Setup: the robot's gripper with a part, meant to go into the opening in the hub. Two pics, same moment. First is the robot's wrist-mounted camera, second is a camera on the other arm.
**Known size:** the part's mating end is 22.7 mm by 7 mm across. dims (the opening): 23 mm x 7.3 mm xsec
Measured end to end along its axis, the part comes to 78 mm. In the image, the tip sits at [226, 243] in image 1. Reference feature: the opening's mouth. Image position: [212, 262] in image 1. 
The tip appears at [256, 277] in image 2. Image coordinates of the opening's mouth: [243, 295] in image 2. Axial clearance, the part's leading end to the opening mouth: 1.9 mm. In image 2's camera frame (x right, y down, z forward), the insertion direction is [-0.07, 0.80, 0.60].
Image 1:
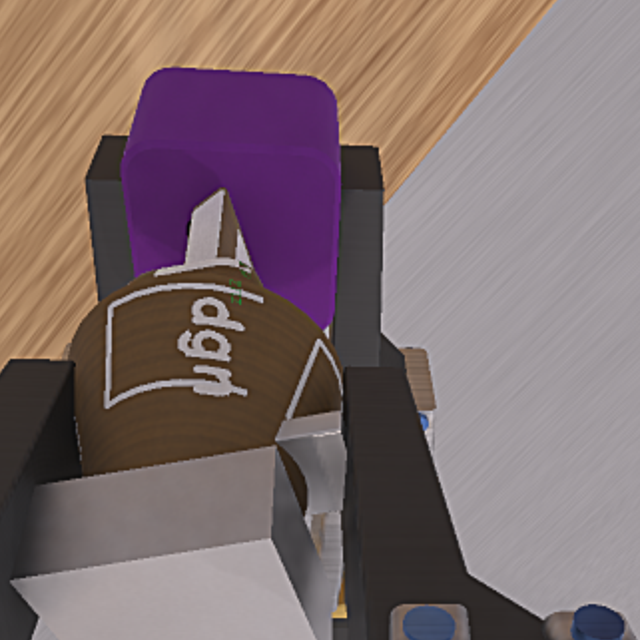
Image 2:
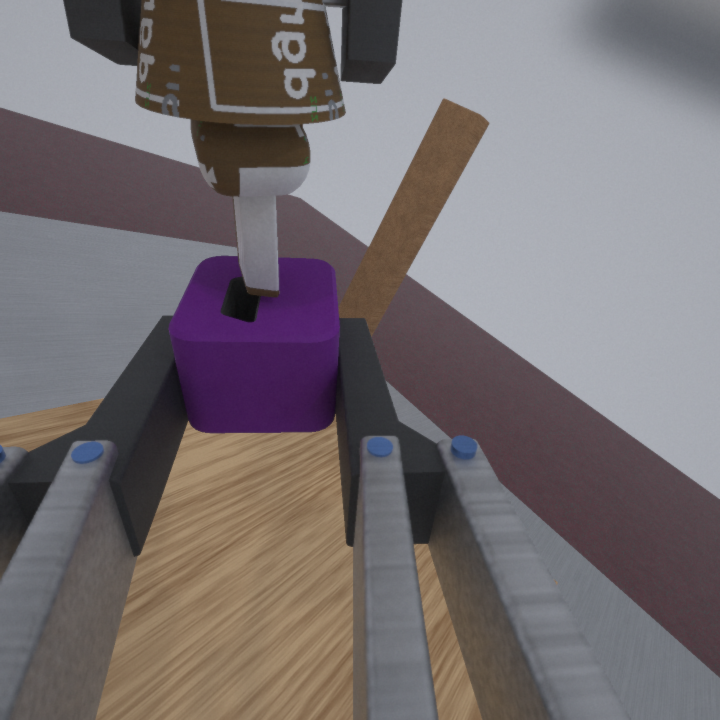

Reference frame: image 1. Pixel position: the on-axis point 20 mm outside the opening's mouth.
[203, 333]

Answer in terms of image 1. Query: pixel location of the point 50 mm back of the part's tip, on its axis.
[203, 451]

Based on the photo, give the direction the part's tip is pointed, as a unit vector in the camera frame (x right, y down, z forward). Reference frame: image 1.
[-0.07, -0.71, 0.70]

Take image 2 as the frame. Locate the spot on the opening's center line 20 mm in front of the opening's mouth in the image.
[235, 212]

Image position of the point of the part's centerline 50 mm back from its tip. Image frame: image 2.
[239, 27]

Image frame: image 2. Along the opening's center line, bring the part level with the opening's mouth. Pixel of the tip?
[257, 284]

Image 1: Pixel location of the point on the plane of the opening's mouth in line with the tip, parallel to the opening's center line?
[226, 236]

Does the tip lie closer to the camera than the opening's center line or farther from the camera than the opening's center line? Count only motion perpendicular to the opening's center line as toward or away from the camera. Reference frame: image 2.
farther

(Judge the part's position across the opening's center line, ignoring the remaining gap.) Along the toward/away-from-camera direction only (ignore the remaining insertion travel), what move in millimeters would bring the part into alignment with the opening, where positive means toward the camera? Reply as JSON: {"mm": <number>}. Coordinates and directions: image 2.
{"mm": 5.2}

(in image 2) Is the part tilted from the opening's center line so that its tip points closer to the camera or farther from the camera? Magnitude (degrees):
0°

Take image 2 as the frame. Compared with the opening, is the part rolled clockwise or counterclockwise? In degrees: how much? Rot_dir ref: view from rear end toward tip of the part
counterclockwise, 15°

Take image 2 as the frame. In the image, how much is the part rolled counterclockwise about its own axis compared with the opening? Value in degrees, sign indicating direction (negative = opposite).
15

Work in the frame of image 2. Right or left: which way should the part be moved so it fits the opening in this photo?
left

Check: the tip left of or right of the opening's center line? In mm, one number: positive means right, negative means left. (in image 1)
1.9

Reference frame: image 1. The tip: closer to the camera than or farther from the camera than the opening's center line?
closer
